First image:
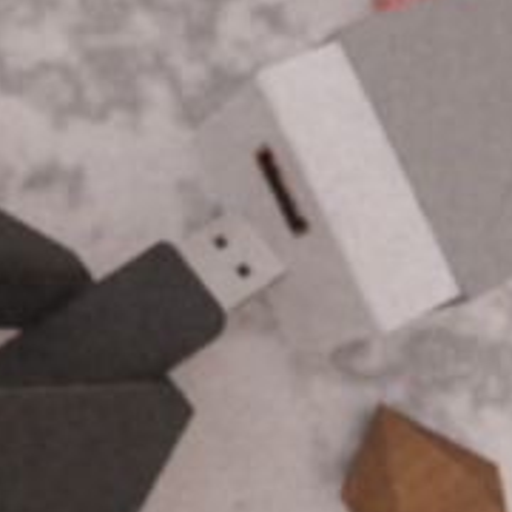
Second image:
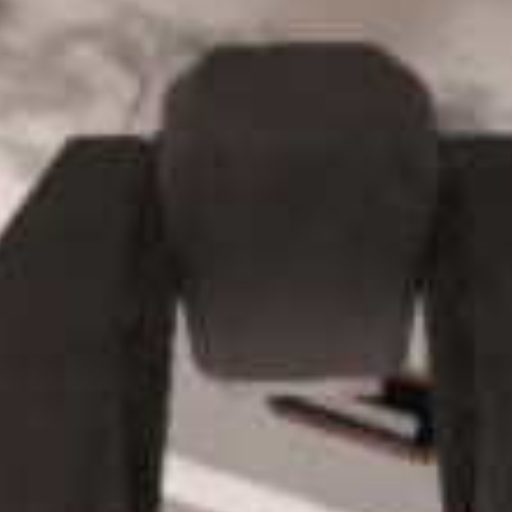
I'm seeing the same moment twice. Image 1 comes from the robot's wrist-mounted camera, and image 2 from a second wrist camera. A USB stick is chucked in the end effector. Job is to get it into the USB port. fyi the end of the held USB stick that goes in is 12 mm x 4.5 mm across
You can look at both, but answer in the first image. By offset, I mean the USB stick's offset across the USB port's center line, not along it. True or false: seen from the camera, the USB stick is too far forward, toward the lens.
True

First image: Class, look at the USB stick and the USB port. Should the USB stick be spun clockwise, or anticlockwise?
clockwise

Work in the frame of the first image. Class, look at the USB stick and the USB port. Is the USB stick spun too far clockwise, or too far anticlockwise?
anticlockwise

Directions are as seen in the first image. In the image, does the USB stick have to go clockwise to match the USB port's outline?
Yes.

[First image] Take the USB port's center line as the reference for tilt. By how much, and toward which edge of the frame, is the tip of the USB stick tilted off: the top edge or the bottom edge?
7° toward the top edge

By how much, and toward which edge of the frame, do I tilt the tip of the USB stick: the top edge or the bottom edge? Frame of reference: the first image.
7° toward the bottom edge

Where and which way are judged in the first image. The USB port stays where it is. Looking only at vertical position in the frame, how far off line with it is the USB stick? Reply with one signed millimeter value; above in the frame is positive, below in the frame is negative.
-5.6 mm
